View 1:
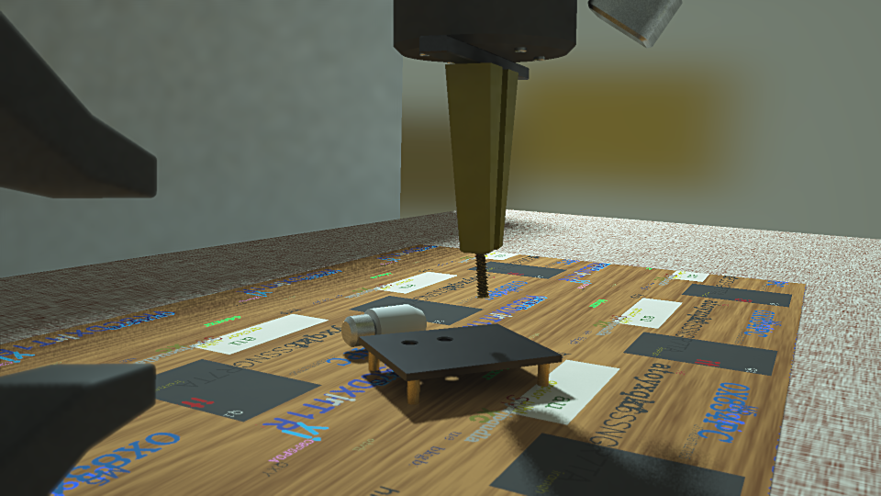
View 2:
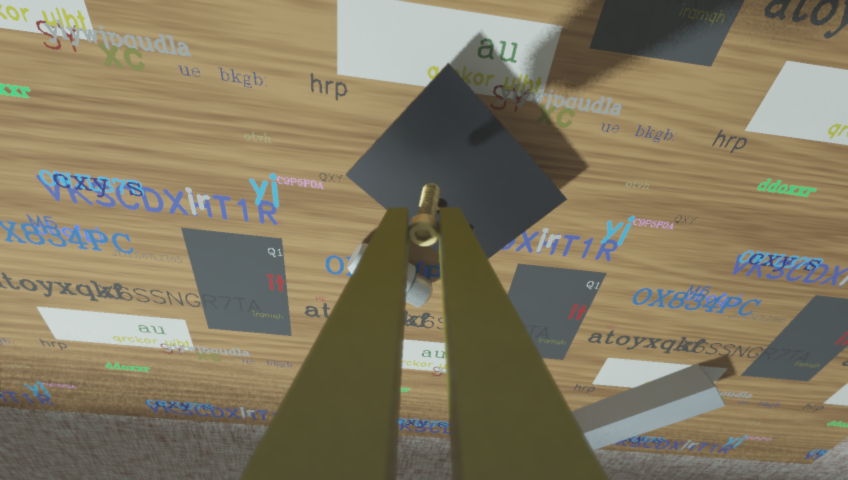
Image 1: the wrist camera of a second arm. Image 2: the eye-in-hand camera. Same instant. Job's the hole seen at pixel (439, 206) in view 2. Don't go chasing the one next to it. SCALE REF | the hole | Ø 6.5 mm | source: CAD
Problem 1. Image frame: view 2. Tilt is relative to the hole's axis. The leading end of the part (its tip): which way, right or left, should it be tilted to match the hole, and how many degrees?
Left, 7°

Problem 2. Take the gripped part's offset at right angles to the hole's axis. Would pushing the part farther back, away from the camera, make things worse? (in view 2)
No

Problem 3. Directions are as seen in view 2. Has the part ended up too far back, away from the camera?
No

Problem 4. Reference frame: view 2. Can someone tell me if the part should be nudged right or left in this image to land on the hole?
It should be nudged right.

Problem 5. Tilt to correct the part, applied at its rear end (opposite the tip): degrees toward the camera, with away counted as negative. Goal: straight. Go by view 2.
7°

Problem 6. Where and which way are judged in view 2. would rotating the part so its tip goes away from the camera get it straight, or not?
yes
